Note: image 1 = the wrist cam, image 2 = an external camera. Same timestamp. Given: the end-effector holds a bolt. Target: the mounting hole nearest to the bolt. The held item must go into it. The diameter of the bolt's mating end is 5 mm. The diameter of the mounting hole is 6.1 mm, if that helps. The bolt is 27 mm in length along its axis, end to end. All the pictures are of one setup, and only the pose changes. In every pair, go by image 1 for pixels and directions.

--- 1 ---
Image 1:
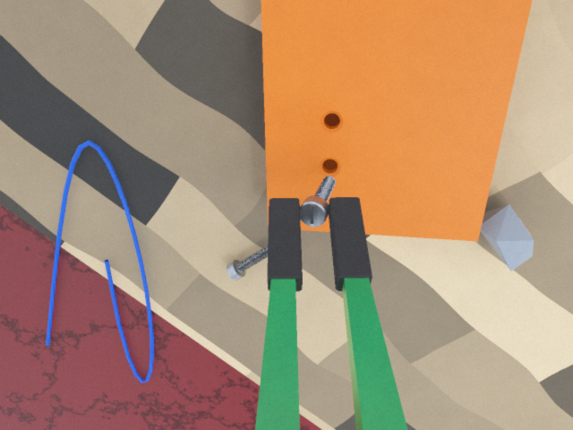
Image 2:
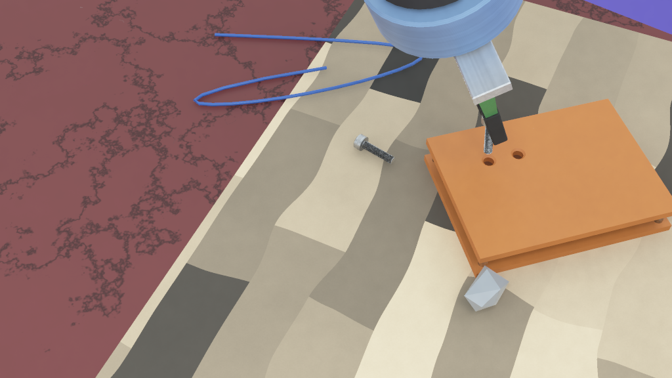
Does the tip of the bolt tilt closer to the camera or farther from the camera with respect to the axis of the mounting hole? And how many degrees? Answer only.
Closer, 2 deg
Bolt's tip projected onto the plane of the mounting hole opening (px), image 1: (330, 172)

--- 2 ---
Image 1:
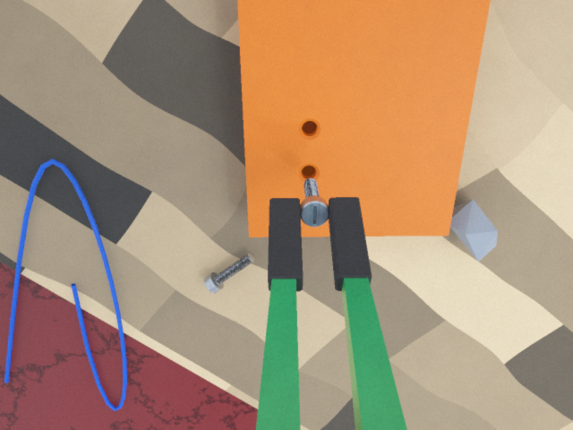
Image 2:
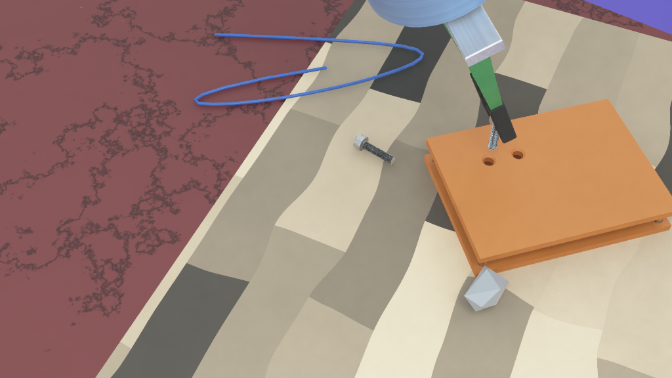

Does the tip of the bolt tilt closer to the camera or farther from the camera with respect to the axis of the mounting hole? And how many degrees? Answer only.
0 deg
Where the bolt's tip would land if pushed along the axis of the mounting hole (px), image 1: (308, 172)
